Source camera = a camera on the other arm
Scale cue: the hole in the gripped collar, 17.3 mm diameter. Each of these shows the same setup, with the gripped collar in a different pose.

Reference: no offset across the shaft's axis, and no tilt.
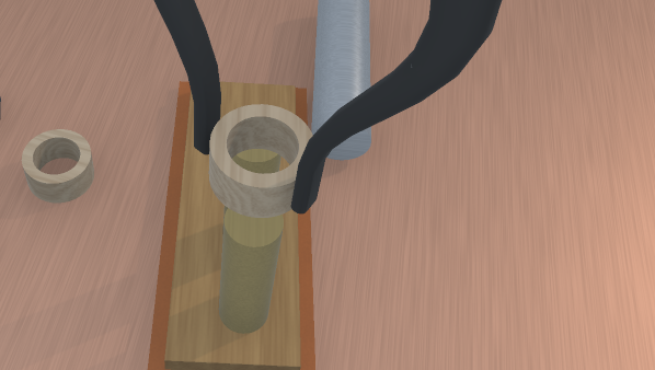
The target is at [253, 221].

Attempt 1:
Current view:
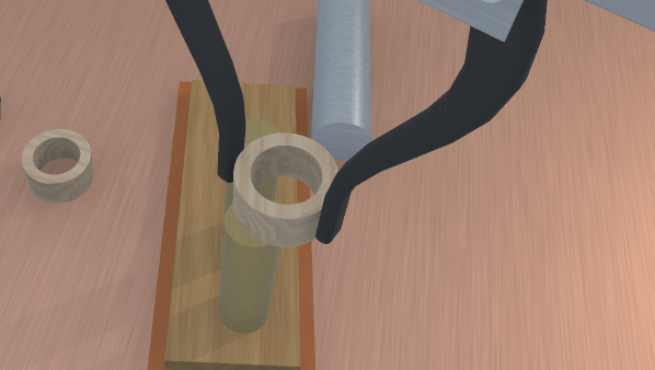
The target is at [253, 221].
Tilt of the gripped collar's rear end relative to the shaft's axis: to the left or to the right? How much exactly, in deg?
Left, 1.7°
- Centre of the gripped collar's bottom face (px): [283, 203]
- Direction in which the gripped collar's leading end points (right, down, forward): [-0.02, 0.63, 0.77]

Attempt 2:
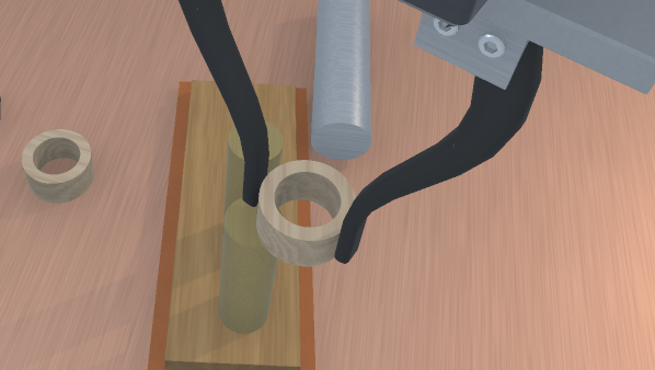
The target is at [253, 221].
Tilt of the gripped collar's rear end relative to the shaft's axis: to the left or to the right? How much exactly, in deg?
Left, 0.9°
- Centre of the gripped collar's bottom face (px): [302, 225]
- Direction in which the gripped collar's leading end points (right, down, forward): [-0.04, 0.64, 0.76]
